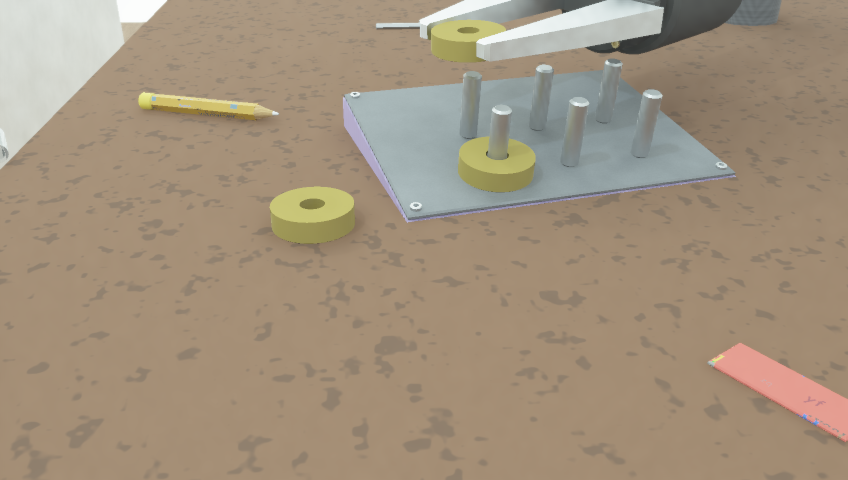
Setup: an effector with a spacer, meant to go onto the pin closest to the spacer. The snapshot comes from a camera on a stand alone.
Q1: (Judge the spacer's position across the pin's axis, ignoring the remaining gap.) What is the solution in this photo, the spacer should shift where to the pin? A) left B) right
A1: B
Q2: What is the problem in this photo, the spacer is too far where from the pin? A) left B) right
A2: A
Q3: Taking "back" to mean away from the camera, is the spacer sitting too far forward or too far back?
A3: too far back
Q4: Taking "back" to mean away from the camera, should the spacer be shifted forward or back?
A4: forward
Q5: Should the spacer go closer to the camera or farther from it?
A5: Closer
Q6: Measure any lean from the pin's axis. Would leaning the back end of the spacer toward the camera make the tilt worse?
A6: No
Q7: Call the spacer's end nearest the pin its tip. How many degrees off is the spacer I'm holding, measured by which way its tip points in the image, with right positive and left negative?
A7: 4°
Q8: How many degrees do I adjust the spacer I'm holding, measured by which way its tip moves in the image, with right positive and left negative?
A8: -4°
